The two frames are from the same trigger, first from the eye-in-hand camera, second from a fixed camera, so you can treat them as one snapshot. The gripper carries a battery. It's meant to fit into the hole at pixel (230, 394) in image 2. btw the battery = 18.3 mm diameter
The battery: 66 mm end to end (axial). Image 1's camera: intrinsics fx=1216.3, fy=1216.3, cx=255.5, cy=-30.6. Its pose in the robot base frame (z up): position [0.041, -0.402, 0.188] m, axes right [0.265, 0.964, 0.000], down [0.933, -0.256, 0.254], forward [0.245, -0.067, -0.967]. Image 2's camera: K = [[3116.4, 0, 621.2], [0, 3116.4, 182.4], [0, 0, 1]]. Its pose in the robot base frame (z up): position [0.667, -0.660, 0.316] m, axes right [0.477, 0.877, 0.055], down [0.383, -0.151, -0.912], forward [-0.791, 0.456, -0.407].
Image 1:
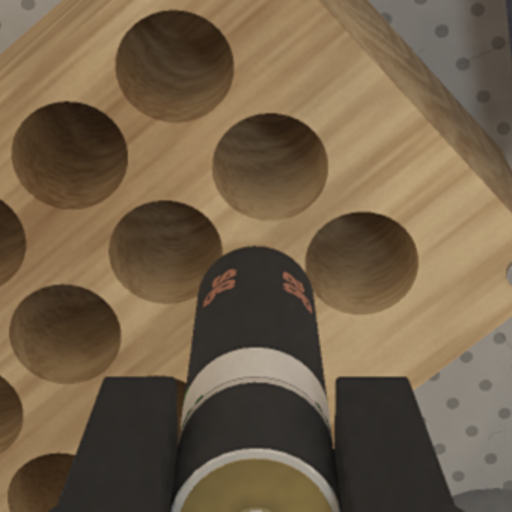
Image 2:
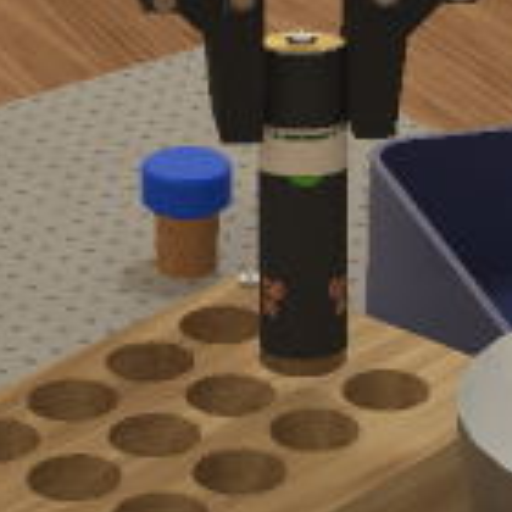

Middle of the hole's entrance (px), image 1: (165, 252)
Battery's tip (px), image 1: (255, 301)
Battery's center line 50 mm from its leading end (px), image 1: (255, 462)
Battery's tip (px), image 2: (304, 347)
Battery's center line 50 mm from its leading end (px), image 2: (302, 113)
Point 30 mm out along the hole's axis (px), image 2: (231, 265)
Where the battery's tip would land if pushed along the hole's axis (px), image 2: (303, 396)
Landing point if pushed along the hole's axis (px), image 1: (255, 265)

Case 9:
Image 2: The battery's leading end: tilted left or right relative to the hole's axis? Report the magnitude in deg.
Right, 1°

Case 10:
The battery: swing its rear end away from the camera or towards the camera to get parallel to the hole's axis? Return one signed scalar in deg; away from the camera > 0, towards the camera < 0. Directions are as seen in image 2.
-9

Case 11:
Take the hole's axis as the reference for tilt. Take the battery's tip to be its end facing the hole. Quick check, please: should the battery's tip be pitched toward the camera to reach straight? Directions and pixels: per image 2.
No

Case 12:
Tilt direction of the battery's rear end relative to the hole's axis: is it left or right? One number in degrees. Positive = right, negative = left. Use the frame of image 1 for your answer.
-1
